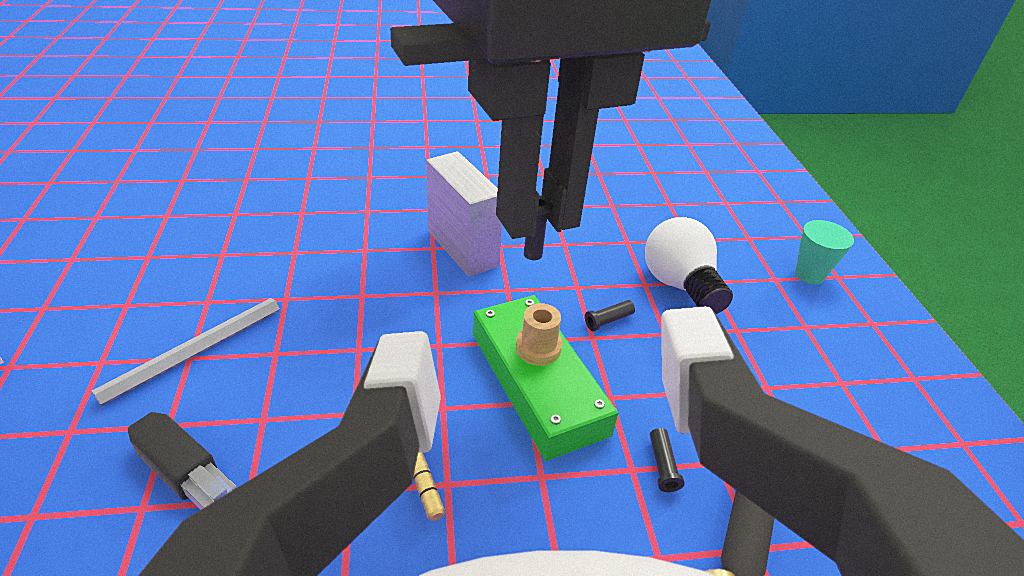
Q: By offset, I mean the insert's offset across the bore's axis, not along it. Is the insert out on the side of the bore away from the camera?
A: Yes

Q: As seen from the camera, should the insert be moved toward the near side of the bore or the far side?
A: near

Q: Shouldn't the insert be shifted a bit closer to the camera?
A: Yes

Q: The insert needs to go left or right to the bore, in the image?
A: Right

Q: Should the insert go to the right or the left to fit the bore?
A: It should go to the right.

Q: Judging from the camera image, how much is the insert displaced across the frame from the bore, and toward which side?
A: 6.3 mm toward the left
